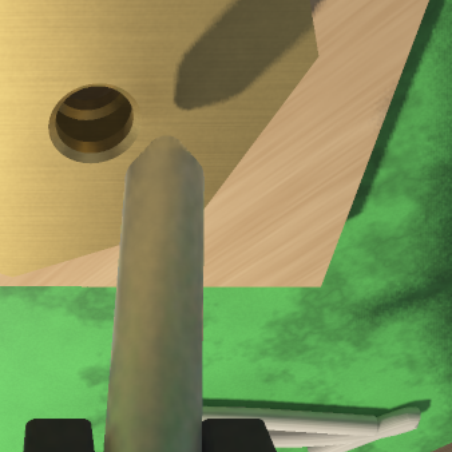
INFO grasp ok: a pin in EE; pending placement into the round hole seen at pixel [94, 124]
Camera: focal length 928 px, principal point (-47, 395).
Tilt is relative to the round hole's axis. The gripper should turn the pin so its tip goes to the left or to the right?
So the tip goes to the left.
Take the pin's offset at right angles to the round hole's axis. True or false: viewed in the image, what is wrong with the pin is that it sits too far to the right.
True
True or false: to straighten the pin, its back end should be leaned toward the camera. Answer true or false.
true
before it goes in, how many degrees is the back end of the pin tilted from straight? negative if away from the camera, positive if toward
-3°
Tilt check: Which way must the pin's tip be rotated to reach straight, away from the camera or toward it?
The tip must be rotated 3° away from the camera.
